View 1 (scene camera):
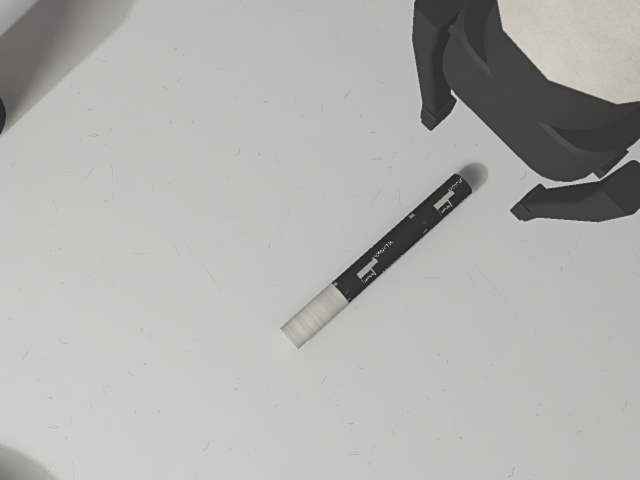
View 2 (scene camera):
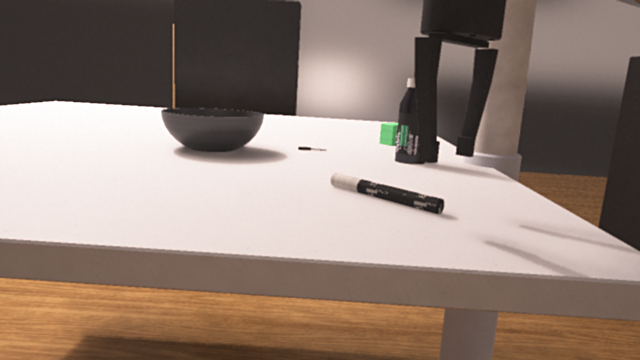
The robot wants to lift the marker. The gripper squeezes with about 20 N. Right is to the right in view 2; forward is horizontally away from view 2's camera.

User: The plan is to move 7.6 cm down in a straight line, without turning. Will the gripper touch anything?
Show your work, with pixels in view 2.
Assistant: Path of the gripper's tip: (447, 158) to (438, 234)
Height above the table: 5.5 cm to -2.0 cm
After 5.6 cm, a finger hits the table at (466, 211).
Answer: Yes.
